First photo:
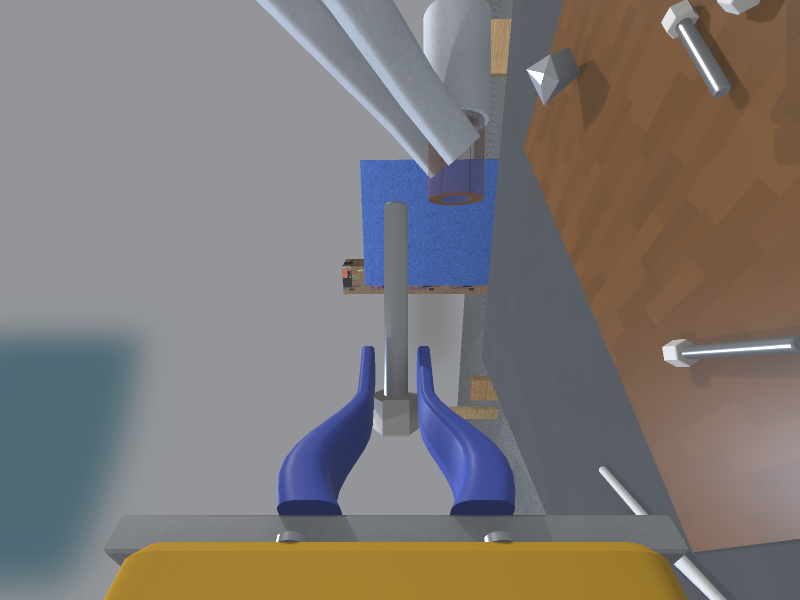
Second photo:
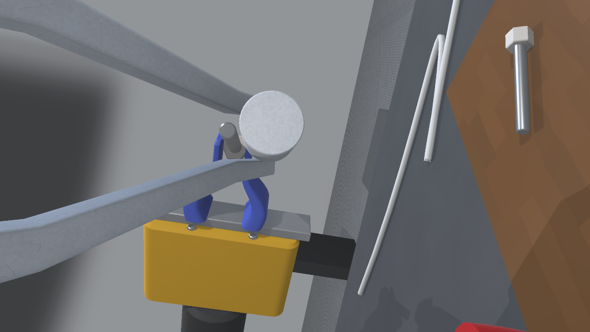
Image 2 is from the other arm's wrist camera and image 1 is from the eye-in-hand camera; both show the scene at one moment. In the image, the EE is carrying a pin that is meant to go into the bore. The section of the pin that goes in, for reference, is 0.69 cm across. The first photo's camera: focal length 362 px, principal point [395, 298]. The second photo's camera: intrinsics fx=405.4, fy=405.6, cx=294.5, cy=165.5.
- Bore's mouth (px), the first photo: [455, 199]
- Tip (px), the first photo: [396, 203]
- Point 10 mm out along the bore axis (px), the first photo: [455, 235]
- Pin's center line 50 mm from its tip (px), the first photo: [395, 377]
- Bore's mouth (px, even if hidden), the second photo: [268, 143]
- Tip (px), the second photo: [227, 130]
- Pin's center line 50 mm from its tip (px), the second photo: [234, 145]
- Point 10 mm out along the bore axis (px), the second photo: [267, 145]
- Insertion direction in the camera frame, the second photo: [0.09, -0.06, -0.99]
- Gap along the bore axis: 0.6 mm
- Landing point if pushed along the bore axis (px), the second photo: [227, 130]
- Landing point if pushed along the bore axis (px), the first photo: [396, 201]
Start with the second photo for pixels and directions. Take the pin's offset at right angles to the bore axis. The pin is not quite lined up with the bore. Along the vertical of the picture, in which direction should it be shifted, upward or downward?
Downward
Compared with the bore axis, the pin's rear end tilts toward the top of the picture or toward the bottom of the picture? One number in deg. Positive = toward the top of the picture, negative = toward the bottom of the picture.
-1
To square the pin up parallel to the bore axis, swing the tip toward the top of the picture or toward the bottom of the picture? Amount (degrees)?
Down, 1°
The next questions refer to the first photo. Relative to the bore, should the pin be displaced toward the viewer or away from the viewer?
Toward the viewer
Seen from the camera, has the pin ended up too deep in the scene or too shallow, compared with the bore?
Too deep
